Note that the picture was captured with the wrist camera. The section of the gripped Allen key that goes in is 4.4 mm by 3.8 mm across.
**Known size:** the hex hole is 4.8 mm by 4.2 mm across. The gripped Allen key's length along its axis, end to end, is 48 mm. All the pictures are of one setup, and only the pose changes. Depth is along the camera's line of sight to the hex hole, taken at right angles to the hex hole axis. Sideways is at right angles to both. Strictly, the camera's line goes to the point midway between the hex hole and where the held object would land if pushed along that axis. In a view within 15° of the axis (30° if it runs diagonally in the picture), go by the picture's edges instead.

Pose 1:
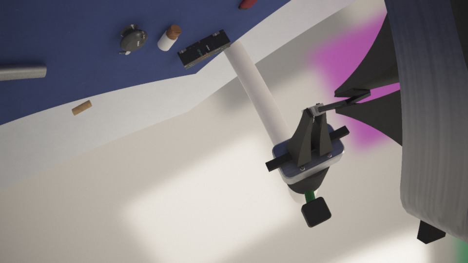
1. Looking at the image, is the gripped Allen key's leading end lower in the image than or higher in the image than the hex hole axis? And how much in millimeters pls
0.0 mm
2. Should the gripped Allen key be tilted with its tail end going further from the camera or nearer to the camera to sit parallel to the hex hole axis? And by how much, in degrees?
0.0 degrees
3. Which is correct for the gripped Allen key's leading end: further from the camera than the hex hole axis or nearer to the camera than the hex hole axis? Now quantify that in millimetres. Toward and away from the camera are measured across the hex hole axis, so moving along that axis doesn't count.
Further, 0.1 mm
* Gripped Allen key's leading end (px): x=321, y=109
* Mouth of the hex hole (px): x=320, y=109
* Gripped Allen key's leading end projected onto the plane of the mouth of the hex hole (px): x=320, y=109

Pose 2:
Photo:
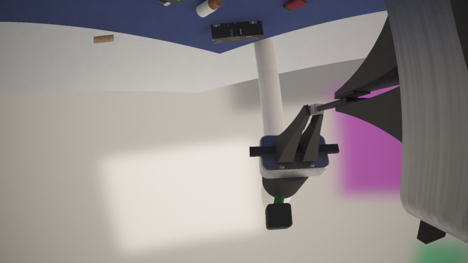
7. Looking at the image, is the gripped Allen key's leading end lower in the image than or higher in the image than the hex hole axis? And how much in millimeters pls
0.0 mm
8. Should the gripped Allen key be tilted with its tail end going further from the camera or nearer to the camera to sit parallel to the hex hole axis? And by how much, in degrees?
0.0 degrees
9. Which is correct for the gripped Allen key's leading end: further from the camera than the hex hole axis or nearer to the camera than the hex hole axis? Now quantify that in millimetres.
0.0 mm
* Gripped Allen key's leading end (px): x=321, y=108
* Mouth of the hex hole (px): x=318, y=108
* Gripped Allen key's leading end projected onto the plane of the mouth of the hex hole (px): x=318, y=108

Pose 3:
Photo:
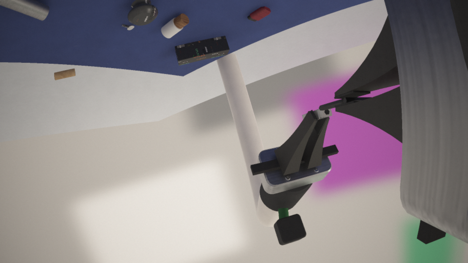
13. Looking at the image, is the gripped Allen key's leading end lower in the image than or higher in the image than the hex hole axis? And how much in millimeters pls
Higher, 4.0 mm
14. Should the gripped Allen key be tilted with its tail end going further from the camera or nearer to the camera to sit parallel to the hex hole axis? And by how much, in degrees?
Further, 10.2 degrees
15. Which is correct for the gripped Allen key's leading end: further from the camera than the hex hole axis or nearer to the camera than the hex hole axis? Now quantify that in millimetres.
Nearer, 4.2 mm
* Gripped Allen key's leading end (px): x=321, y=108
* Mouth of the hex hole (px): x=327, y=111
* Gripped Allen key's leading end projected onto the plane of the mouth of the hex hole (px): x=321, y=108

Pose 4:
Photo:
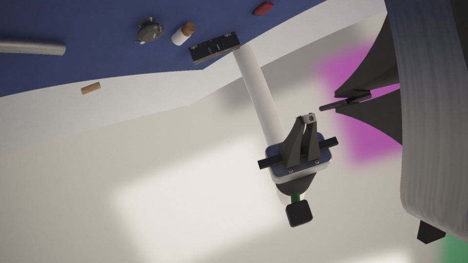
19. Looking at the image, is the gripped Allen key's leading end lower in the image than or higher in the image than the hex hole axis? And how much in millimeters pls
Higher, 6.0 mm
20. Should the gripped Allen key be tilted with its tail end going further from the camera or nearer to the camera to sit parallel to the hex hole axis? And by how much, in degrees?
Further, 0.4 degrees
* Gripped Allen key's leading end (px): x=321, y=108
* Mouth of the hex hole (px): x=311, y=118
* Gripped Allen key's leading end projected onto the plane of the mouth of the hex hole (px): x=310, y=111

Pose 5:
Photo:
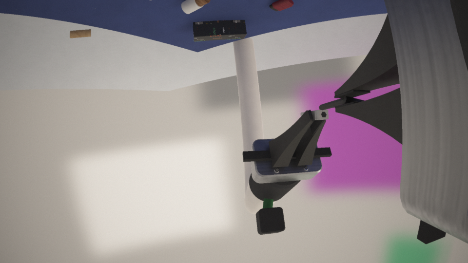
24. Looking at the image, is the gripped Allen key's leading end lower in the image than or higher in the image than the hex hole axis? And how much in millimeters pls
Higher, 5.5 mm
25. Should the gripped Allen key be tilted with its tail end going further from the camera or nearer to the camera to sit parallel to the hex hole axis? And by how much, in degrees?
Further, 7.8 degrees
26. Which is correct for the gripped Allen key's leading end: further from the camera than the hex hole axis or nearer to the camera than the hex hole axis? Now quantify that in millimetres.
Nearer, 2.8 mm
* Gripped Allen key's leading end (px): x=321, y=107
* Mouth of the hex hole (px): x=323, y=114
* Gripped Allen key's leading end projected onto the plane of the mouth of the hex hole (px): x=319, y=107

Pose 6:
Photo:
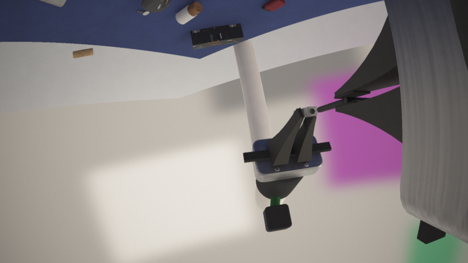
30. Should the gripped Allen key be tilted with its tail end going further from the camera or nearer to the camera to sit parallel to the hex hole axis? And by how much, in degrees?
Further, 1.2 degrees
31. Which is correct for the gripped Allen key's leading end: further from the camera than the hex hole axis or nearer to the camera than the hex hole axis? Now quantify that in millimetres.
Further, 1.6 mm
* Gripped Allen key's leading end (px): x=319, y=109
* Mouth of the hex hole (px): x=312, y=111
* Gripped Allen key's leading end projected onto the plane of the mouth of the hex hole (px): x=314, y=111

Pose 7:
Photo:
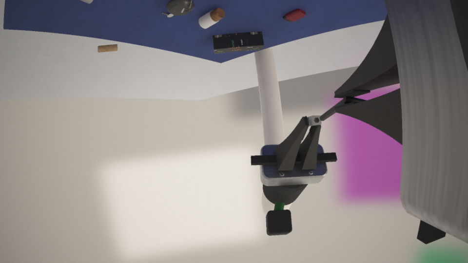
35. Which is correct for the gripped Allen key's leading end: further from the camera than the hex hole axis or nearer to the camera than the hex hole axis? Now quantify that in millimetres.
Nearer, 1.8 mm
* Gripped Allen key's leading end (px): x=321, y=118
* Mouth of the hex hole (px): x=316, y=120
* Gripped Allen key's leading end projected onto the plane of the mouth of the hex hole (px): x=314, y=120

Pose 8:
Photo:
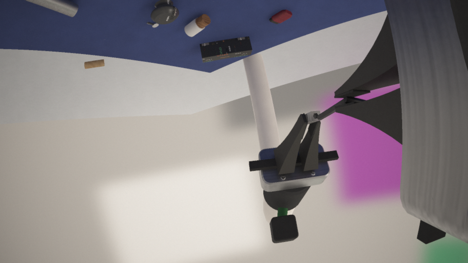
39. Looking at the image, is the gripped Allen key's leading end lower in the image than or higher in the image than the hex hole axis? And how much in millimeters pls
Lower, 2.3 mm
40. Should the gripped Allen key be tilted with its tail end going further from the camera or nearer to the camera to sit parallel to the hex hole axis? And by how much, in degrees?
Nearer, 3.3 degrees
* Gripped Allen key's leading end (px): x=319, y=117
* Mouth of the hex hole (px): x=315, y=115
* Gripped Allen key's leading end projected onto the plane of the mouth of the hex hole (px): x=316, y=118
